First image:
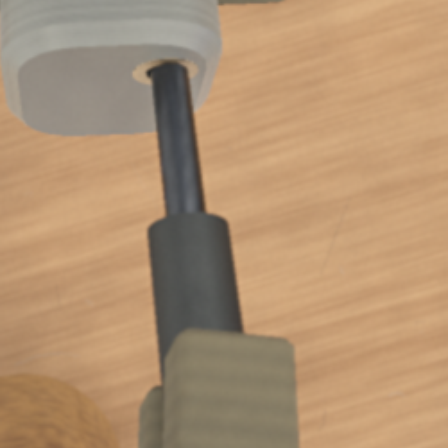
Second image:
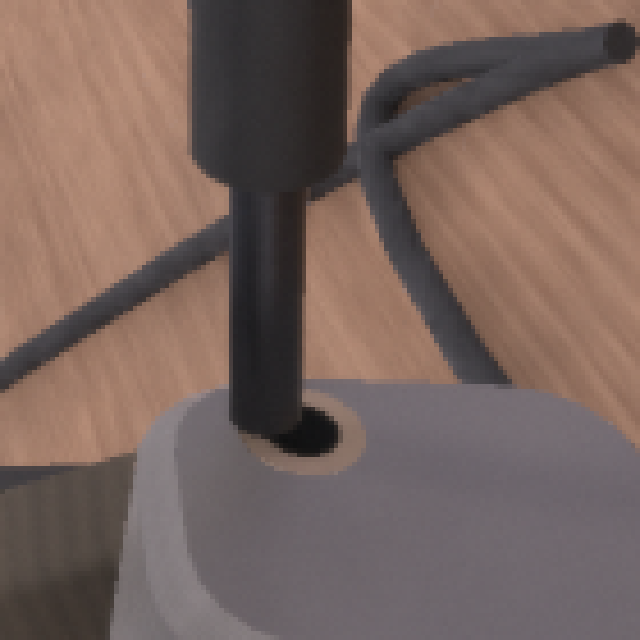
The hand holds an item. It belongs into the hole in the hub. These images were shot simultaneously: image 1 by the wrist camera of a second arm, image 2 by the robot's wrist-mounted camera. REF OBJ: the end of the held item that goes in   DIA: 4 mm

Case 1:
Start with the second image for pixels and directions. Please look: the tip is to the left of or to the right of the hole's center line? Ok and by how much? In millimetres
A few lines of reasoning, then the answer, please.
Tip at (264, 420), hole at (301, 430)
Gap along the axis ≈ 0.5 mm
Pushed straight in, it lands at (263, 427)
Its miss has a component of 38.0 px left
Scale that way ≈ 18.68 px/mm
Offset = 38.0 / 18.68 = 2.0 mm
Answer: left, 2.0 mm
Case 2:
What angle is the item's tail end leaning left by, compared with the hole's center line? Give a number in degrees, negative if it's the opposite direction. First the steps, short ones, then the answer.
Tip at (264, 420)
20 mm back along its center line: (268, 113)
If it were straight, that would be at (322, 114)
The difference has a component of 53.2 px left
At about 20.36 px/mm, that's 53.2 / 20.36 = 2.6 mm
Its tail end leans asin(2.6 / 20) = 7° that way, so its tip points right
Answer: 7
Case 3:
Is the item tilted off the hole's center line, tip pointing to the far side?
yes
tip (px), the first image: (168, 68)
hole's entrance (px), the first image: (165, 72)
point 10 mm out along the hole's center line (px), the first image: (173, 160)
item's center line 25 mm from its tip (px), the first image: (196, 299)
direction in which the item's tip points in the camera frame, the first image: [-0.02, -0.85, 0.53]
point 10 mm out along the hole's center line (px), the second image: (330, 285)
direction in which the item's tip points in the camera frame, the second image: [0.02, 0.83, 0.56]
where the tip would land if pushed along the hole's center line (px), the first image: (168, 64)
